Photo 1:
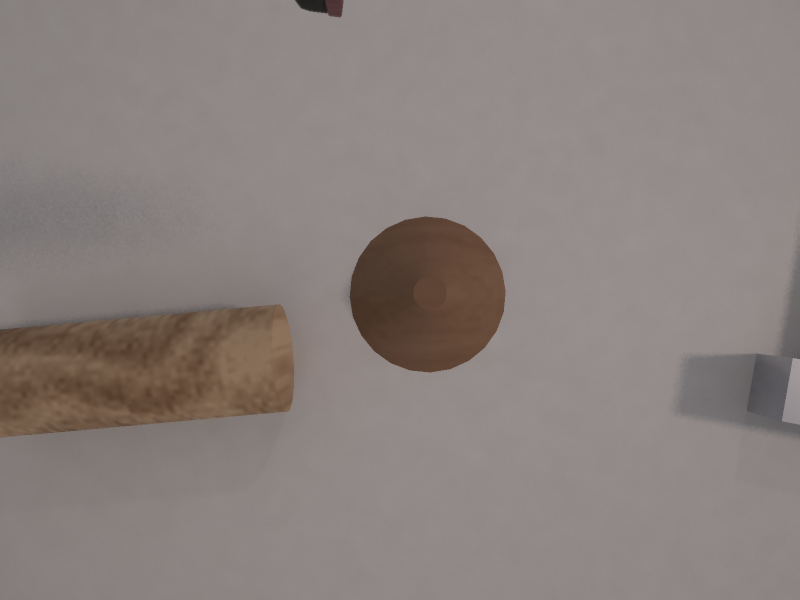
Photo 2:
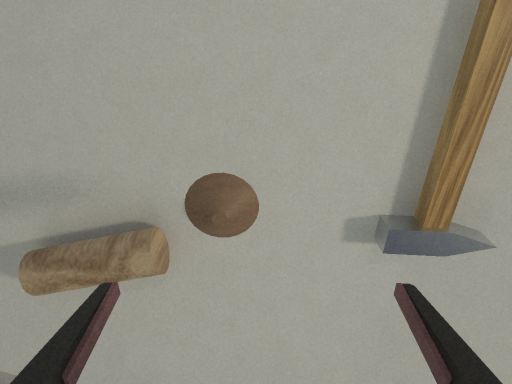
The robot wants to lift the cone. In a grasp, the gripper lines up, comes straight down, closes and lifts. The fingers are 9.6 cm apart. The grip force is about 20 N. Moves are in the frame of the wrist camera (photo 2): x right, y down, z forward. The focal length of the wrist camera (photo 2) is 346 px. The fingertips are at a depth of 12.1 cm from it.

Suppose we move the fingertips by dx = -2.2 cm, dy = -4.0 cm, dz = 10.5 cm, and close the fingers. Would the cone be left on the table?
Yes.
